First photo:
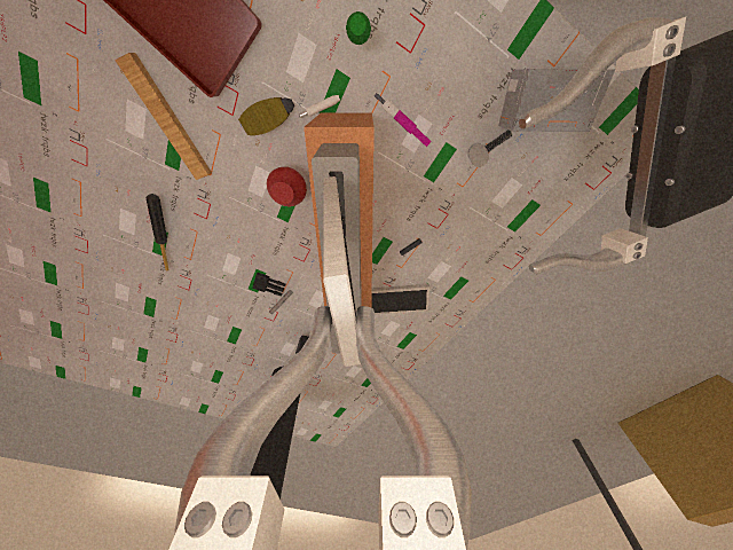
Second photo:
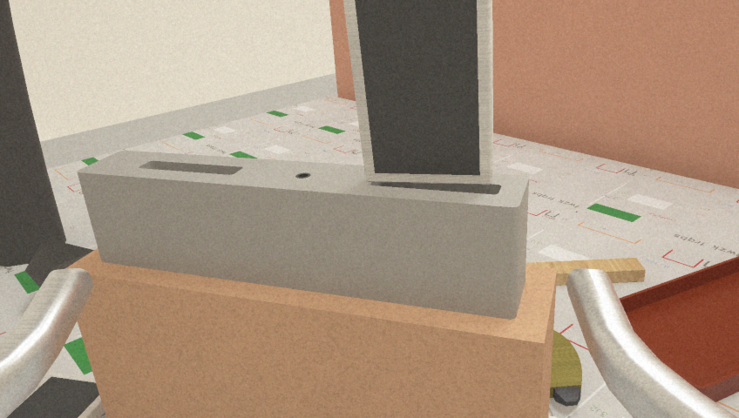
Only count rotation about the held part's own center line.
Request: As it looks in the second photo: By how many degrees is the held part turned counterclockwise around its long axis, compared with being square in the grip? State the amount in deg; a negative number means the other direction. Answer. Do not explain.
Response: 5.8
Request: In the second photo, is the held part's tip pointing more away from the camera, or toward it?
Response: Away
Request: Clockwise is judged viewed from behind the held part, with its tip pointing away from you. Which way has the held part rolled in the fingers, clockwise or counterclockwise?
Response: Counterclockwise
